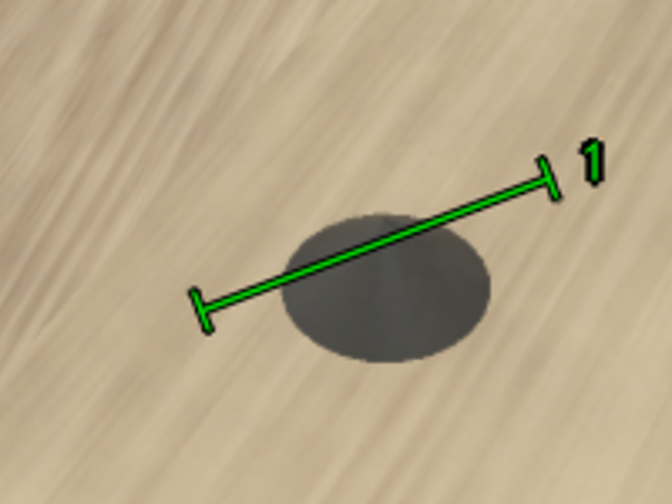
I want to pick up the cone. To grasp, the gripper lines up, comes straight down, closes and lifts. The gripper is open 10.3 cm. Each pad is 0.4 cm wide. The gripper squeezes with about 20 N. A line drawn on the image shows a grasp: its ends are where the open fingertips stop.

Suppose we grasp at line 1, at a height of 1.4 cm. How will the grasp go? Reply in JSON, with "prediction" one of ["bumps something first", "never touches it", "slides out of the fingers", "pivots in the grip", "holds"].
{"prediction": "slides out of the fingers"}
